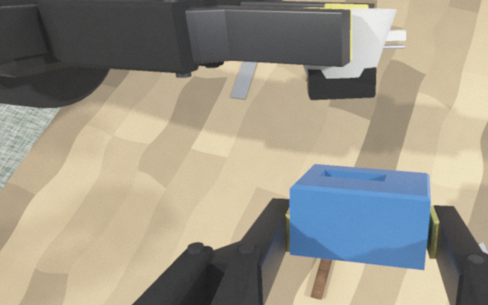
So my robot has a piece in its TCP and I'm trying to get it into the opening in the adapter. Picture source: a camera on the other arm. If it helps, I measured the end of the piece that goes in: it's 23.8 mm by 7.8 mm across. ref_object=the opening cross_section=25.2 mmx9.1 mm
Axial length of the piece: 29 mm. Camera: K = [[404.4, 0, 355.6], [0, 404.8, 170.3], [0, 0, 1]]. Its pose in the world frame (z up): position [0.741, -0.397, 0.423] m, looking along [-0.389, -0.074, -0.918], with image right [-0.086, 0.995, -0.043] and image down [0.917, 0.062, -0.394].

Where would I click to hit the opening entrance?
x=353, y=175
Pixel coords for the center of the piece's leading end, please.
x=341, y=96
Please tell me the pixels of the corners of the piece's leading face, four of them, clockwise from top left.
x=309, y=94, x=369, y=92, x=373, y=97, x=310, y=100
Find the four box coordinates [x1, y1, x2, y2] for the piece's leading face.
[309, 92, 373, 100]
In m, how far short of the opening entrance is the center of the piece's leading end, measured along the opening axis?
0.031 m
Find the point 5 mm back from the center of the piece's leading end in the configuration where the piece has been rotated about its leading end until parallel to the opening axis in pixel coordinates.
x=341, y=82
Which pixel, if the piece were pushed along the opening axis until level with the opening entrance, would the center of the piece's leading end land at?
x=338, y=177
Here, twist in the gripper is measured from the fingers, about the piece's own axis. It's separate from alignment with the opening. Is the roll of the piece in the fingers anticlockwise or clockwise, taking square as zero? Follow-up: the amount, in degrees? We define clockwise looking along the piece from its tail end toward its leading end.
Anticlockwise, 26.4°
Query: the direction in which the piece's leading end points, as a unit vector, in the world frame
[0.66, 0.01, -0.75]
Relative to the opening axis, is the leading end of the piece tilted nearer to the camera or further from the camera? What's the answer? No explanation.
Further
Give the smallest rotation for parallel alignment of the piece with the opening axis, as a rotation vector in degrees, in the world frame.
[-1, -10, -1]
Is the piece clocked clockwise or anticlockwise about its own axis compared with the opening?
Anticlockwise
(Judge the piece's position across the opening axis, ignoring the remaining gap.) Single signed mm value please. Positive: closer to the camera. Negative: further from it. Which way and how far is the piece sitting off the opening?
4
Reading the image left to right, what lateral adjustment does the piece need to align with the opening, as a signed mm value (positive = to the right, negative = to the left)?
+6 mm
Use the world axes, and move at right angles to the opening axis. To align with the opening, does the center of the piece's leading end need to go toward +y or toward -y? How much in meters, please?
+y, 0.005 m
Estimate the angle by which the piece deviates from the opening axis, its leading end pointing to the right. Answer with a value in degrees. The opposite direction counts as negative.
1.8
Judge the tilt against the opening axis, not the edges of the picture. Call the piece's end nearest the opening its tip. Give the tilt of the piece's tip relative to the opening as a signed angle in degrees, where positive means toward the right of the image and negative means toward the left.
+1.8°
